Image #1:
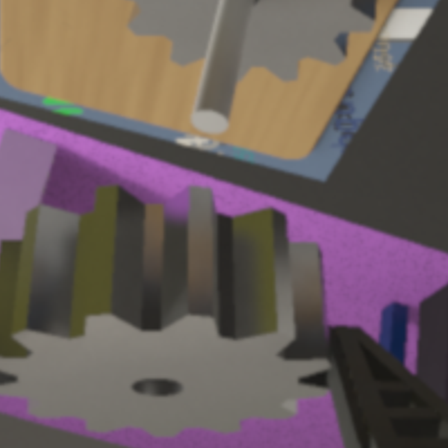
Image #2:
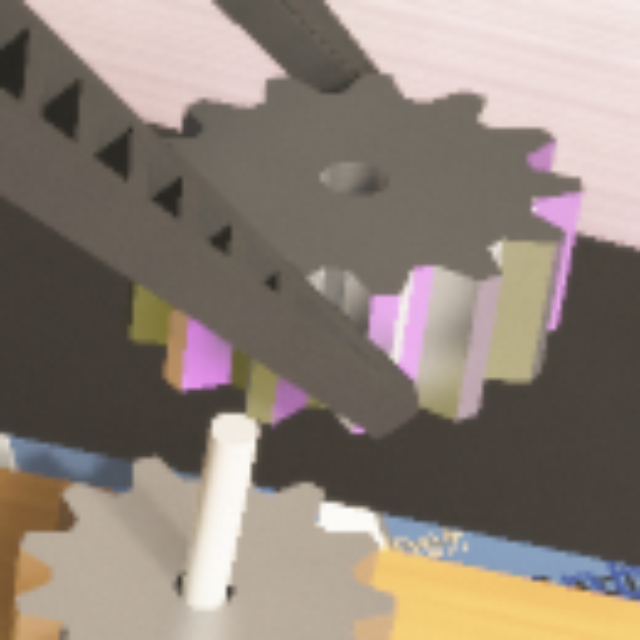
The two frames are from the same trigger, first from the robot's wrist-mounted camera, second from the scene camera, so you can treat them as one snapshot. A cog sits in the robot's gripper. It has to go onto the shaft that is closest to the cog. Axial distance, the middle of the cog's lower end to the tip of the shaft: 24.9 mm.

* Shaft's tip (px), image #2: [234, 429]
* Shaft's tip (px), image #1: [209, 122]

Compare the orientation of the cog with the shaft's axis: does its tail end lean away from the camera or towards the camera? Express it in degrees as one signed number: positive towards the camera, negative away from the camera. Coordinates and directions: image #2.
-10

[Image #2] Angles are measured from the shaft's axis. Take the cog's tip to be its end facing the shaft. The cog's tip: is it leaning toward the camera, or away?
toward
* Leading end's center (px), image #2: [336, 314]
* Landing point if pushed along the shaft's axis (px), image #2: [306, 454]
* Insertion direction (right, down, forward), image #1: [0.12, -0.84, 0.52]

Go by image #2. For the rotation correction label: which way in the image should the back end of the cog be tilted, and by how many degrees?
Right, 3°

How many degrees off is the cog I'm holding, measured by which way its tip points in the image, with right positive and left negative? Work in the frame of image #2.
3°
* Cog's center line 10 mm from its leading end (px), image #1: [158, 331]
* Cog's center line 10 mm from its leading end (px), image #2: [346, 245]

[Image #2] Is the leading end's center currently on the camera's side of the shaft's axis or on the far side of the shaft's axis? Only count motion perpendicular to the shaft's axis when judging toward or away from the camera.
Camera's side

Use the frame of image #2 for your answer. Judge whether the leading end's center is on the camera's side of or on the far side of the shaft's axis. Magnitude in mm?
2.6 mm to the camera's side

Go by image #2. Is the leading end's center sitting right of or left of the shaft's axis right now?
Right

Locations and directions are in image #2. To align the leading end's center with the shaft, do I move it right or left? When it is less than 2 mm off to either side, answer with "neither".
Left
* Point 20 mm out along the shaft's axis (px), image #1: [187, 224]
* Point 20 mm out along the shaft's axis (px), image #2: [255, 317]
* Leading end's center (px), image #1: [159, 275]
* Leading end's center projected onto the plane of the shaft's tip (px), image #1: [188, 150]

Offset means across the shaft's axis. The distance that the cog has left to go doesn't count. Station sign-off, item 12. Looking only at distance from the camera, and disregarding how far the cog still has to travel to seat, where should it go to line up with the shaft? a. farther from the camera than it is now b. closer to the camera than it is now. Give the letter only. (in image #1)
b

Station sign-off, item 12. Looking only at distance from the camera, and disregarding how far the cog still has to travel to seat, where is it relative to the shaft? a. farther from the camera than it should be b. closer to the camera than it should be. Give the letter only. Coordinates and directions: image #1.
a
